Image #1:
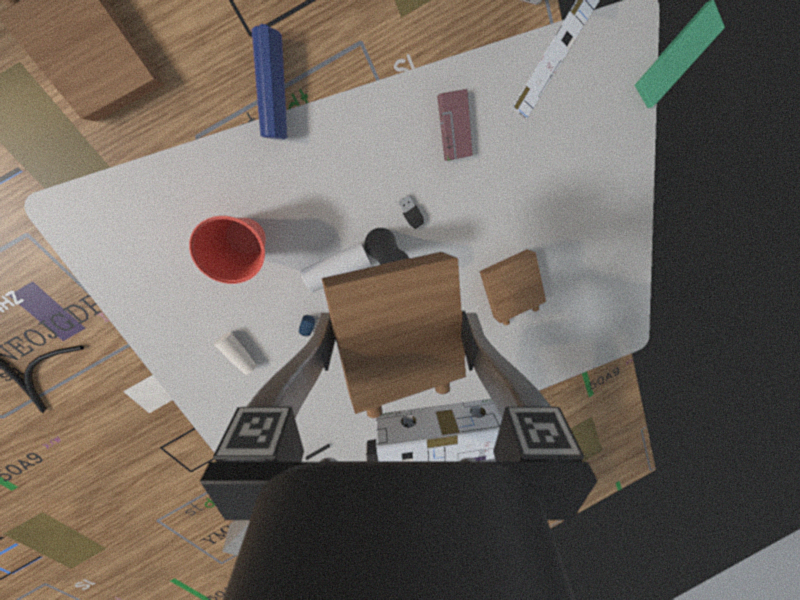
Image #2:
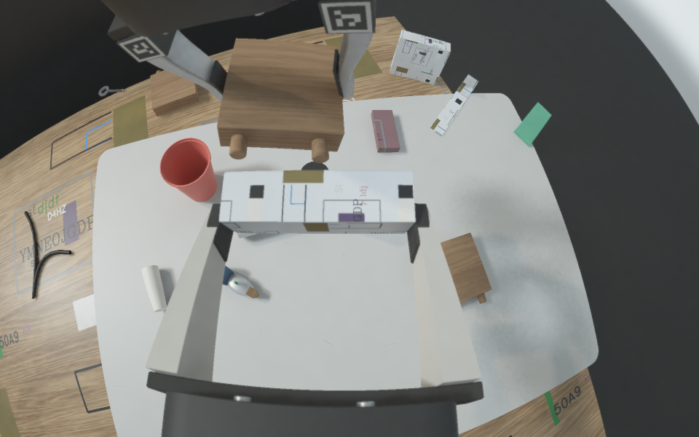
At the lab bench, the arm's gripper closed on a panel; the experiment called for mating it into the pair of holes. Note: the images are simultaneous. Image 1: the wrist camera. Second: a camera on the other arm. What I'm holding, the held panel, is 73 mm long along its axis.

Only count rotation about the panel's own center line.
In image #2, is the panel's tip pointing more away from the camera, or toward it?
toward
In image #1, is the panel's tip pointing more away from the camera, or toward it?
away
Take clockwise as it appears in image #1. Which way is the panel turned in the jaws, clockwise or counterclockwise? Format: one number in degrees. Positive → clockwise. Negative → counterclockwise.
-19
